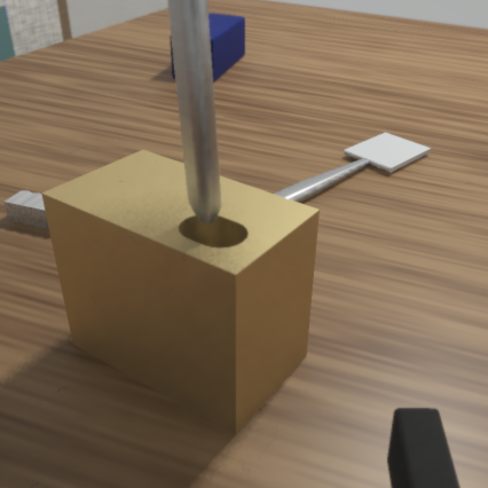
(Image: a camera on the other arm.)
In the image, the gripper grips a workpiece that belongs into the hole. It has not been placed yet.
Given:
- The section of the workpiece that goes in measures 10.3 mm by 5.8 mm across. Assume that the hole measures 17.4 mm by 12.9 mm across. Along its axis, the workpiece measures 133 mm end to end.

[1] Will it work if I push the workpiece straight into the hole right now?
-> Not yet. Tilt the workpiece's rear end 2.6 degrees right and 2.3 degrees toward the camera, pivoting on its leading end. Twist it 23.1 degrees counterclockwise, as seen from its rear end. Then guide it straight in.
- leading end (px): (206, 217)
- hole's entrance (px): (213, 230)
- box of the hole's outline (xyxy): [178, 214, 248, 247]
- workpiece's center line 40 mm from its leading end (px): (190, 42)
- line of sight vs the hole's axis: 59.2 degrees
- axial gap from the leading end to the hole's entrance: 2.1 mm
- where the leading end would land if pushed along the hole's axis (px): (206, 225)
